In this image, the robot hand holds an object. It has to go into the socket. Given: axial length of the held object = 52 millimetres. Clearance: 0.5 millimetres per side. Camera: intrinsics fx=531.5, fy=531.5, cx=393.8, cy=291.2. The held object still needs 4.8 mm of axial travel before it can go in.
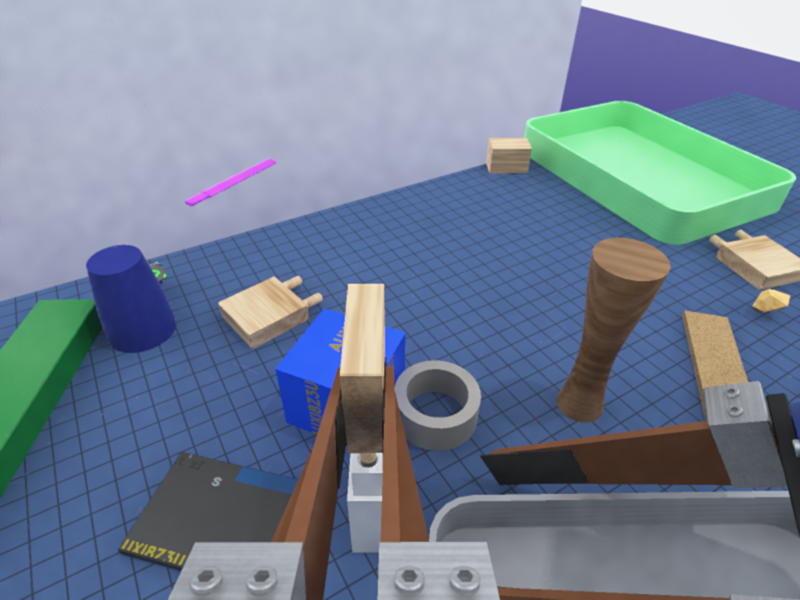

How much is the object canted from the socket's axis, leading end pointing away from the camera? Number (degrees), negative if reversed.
+3

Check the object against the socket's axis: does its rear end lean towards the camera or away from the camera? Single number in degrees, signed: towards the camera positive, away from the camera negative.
+3

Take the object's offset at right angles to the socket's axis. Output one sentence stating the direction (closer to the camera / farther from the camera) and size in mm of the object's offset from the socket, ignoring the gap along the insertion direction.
The object is 2.2 mm closer to the camera.

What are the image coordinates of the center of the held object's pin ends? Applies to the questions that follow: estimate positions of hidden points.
[369, 428]

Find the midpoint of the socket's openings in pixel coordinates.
[369, 431]

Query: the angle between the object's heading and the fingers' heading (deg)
64

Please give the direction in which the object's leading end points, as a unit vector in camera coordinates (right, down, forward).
[0.00, 0.74, 0.67]

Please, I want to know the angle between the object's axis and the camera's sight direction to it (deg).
33

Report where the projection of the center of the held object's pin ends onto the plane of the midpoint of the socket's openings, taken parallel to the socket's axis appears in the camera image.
[369, 436]
